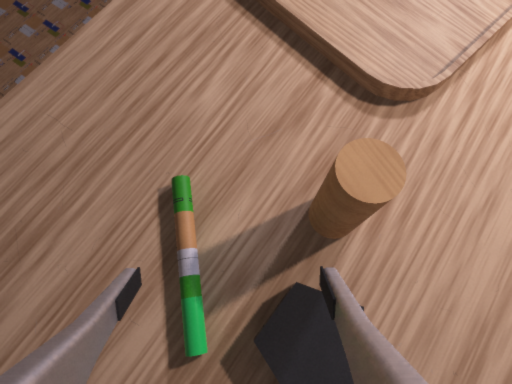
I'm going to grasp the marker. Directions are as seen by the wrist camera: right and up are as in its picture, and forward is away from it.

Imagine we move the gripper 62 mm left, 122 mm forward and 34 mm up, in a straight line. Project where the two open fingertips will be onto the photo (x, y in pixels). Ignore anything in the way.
(116, 193) and (212, 193)

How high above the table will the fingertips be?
28 mm

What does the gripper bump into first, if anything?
Nothing
